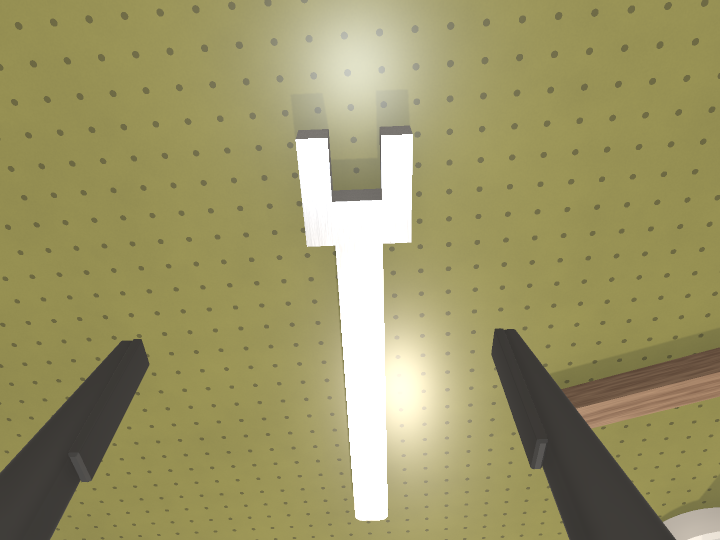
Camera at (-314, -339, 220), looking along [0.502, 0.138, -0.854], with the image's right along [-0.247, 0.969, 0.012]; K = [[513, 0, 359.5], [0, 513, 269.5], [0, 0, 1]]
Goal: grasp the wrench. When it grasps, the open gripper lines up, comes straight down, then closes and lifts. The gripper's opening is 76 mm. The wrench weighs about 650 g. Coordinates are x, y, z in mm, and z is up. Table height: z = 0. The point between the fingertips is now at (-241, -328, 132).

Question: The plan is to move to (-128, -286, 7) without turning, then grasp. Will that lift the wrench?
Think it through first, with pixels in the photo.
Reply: Open fingertips: (295, 370) and (433, 366)
Their height above the table: 7 mm
Way in: clear.
The fingers overlap it by 5 mm from their tips.
Width at the pads: 21 mm
Once gripped, the pads press on it head-on.
Weight: about 650 g
Center of mass: (364, 350), 12 mm horizontally from the middle of where it's gripped
The pads can hold that.
Answer: Yes

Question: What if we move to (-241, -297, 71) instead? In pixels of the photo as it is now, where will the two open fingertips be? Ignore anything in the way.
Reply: (306, 245) and (536, 238)

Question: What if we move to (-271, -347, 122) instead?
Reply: (76, 194) and (449, 182)

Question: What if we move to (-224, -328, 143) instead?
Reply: (126, 442) and (473, 432)

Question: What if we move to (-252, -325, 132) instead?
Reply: (163, 316) and (524, 305)

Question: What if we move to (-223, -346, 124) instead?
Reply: (80, 372) and (388, 363)

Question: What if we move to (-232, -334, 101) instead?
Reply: (162, 297) and (433, 288)
